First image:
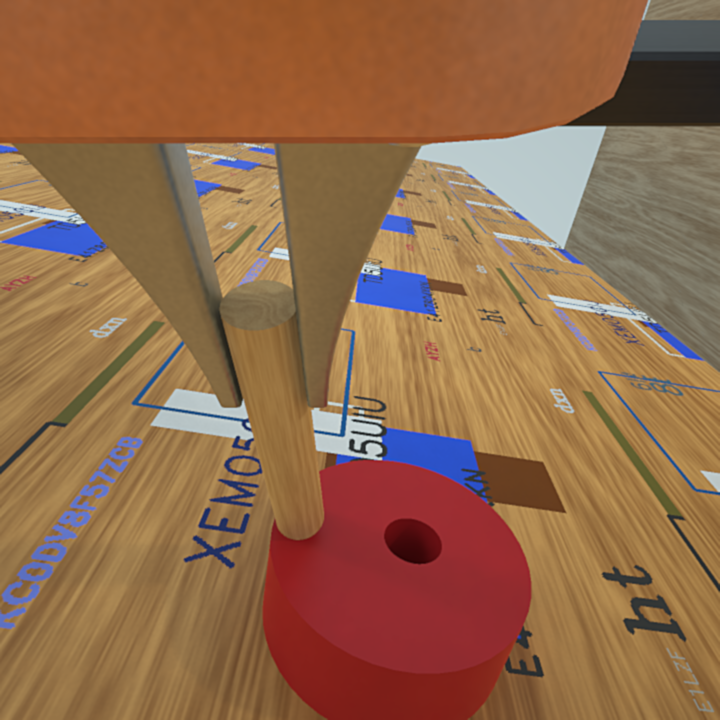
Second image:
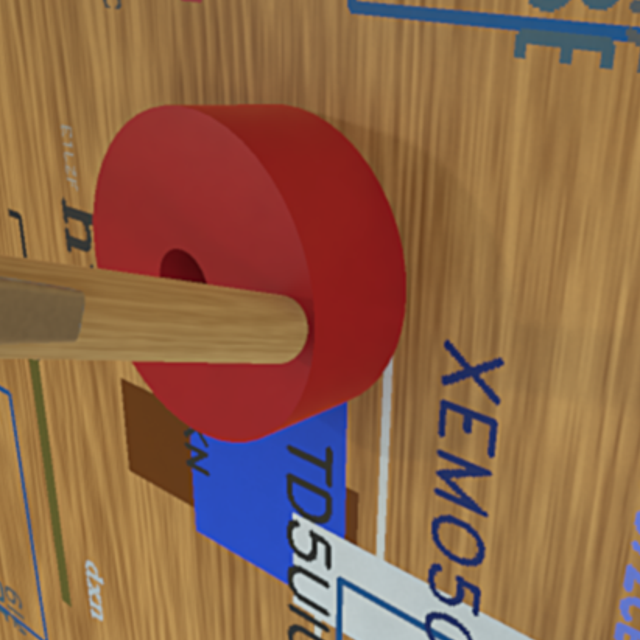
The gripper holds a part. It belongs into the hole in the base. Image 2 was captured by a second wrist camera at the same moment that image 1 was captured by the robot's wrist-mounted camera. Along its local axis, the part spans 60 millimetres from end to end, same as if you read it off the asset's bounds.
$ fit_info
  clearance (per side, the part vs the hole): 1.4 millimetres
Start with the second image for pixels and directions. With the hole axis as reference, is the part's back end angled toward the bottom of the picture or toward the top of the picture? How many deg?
Up, 14°
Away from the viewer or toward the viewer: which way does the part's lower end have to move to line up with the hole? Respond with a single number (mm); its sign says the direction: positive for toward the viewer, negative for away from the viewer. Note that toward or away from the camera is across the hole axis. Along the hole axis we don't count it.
-23
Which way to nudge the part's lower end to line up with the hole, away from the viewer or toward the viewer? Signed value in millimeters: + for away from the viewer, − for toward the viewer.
+23
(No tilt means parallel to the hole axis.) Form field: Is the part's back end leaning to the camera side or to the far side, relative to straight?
The back end leans 16° to the camera side.
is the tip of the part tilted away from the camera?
yes
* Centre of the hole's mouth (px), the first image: (413, 540)
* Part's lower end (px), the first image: (300, 516)
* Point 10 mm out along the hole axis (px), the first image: (422, 506)
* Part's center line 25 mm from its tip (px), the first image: (287, 452)
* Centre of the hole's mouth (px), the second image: (183, 287)
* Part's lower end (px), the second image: (278, 329)
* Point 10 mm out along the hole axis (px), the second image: (128, 298)
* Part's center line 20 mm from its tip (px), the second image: (181, 321)
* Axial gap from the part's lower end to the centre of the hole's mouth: 2 mm
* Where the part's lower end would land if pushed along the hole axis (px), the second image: (288, 326)
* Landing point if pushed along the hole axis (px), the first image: (299, 523)
